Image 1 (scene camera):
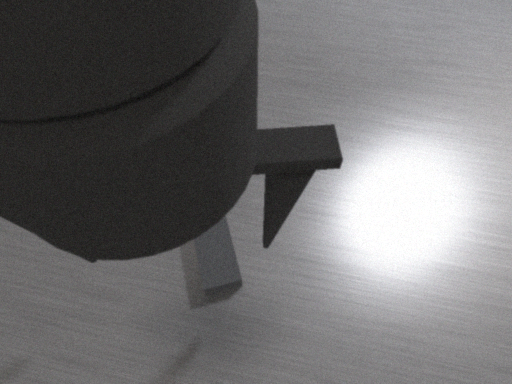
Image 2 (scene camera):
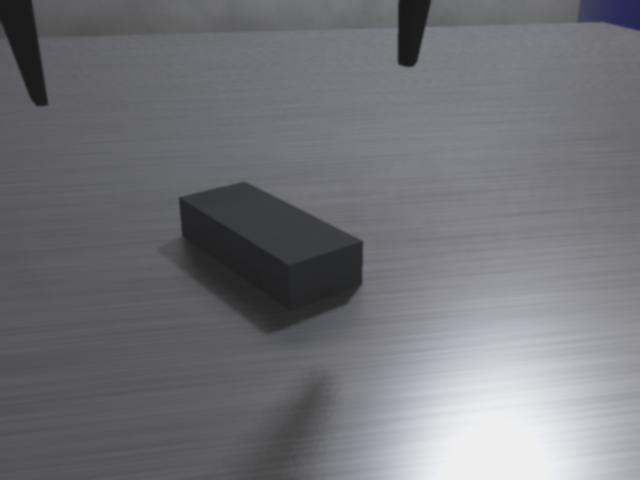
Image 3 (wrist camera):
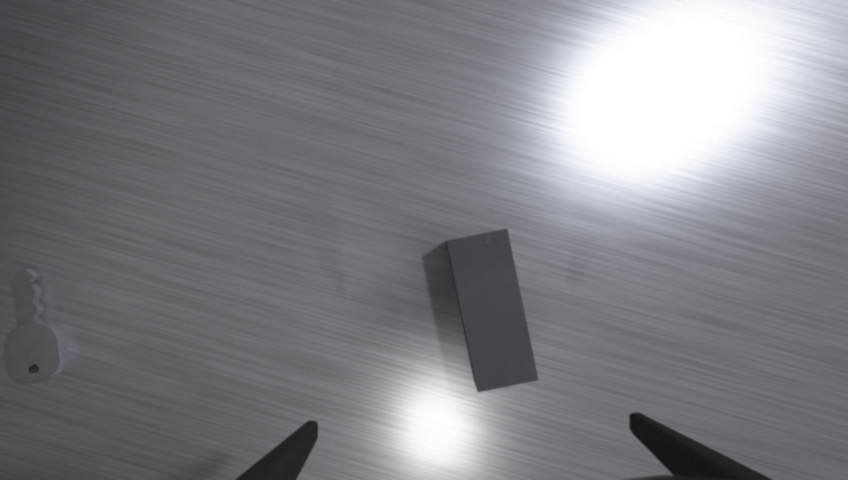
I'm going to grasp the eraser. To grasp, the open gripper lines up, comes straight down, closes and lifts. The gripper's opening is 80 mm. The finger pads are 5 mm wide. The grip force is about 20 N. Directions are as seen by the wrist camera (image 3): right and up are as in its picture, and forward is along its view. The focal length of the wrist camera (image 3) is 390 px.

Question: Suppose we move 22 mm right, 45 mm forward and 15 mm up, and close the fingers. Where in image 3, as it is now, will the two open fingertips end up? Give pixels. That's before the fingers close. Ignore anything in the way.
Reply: [409, 331] and [625, 325]

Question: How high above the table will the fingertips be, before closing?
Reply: 9 mm

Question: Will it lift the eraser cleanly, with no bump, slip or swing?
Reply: Yes.

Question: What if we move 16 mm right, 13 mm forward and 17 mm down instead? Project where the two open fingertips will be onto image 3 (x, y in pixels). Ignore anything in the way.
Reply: [384, 466] and [661, 460]

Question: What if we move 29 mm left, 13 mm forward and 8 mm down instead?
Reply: [228, 436] and [504, 429]

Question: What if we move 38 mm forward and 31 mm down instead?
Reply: [347, 463] and [572, 458]

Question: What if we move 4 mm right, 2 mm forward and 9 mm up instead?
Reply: [333, 391] and [638, 383]

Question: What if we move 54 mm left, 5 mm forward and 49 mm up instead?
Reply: [121, 240] and [417, 231]

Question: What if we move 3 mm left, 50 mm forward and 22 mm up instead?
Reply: [345, 308] and [553, 303]

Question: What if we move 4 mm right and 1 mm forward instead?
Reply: [335, 426] and [642, 419]
